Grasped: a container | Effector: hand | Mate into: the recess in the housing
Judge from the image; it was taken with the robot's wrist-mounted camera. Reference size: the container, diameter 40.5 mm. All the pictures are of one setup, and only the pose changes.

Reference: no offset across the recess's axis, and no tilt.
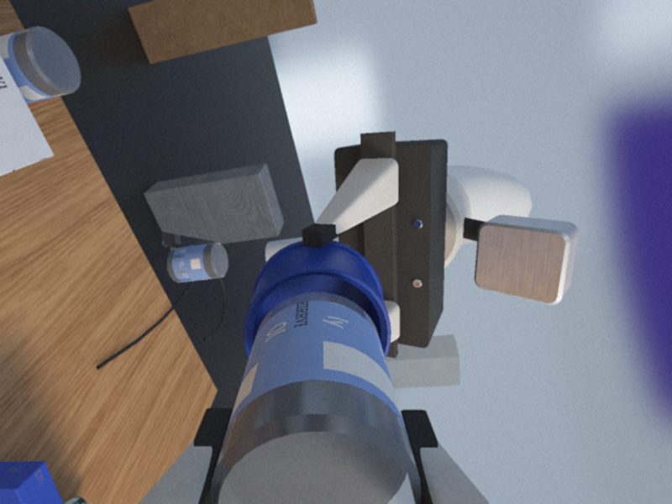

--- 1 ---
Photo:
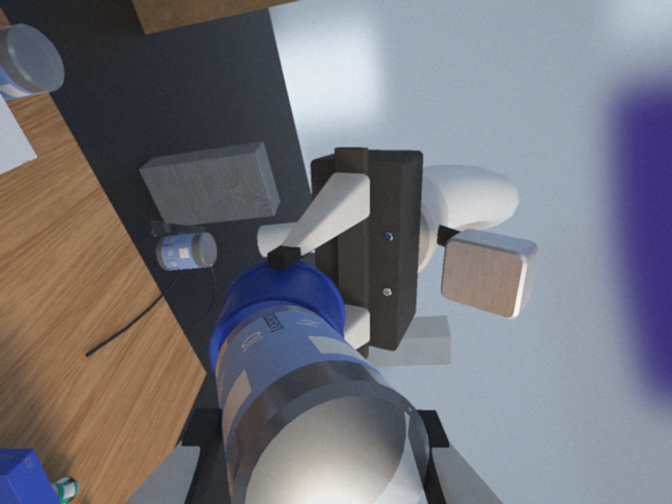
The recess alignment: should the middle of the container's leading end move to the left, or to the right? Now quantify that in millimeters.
1 mm left

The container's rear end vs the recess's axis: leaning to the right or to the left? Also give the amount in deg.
15 degrees right

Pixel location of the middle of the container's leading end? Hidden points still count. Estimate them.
(279, 363)

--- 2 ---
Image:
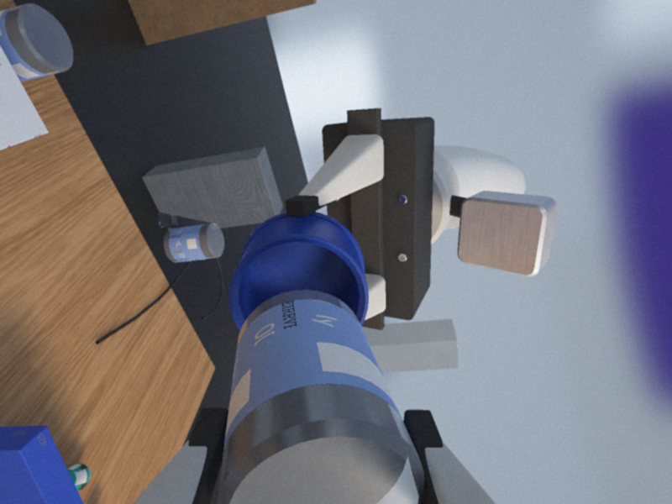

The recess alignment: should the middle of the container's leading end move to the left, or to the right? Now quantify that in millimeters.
2 mm left

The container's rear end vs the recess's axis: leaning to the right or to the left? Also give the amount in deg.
7 degrees right

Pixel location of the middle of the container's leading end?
(300, 343)

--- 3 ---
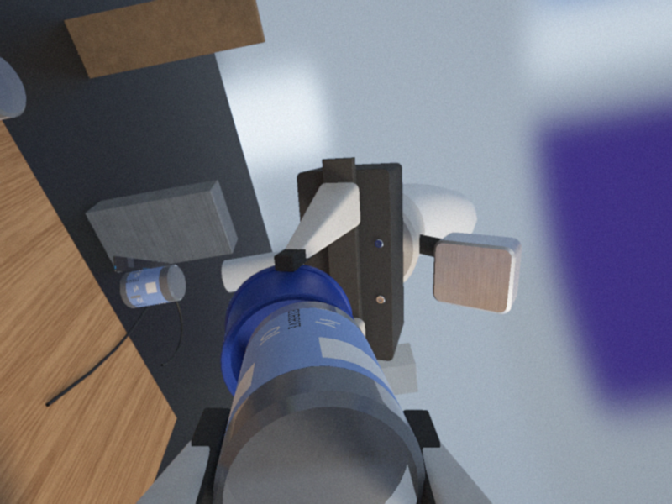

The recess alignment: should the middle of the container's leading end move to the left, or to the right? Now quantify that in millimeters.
5 mm left

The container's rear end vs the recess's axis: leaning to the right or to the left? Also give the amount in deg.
2 degrees left

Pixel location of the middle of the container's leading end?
(307, 358)

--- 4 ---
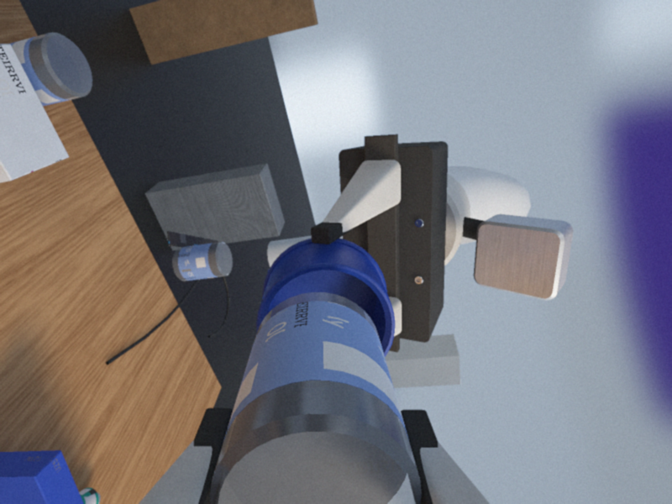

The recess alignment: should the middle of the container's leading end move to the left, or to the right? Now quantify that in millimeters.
3 mm right

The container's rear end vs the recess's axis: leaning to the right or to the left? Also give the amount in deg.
0 degrees

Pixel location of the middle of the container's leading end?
(317, 346)

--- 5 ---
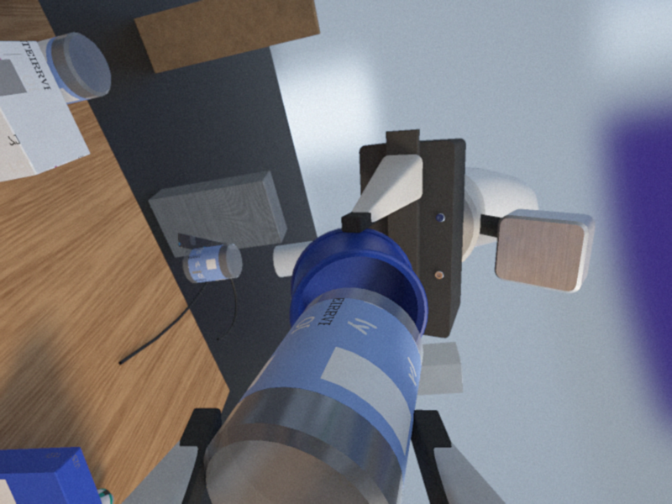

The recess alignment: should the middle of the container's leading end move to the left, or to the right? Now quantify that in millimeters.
2 mm right

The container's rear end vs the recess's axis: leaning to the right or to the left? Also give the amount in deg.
20 degrees left

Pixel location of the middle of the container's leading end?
(359, 340)

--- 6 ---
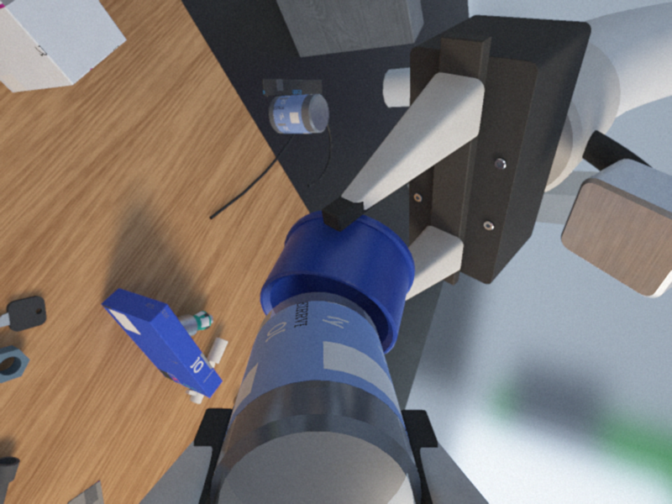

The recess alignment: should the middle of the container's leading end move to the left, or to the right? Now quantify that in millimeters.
1 mm left

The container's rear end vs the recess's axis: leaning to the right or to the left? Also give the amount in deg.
11 degrees right

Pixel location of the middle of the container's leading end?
(317, 346)

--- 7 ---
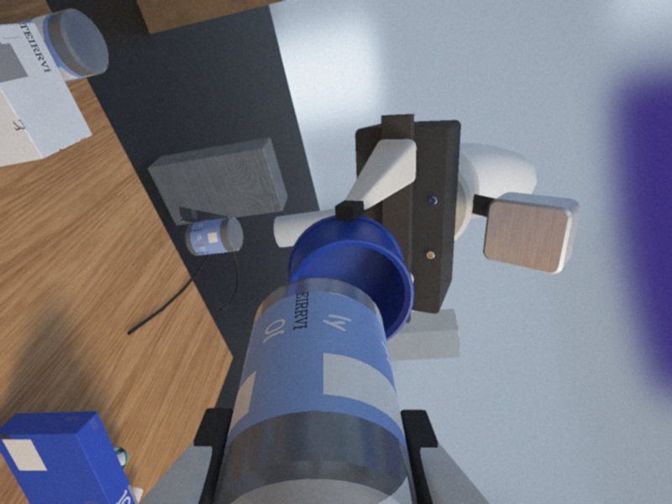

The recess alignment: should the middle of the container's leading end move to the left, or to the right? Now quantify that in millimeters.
12 mm right

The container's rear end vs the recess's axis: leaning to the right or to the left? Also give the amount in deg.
1 degree left

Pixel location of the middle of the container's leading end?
(318, 325)
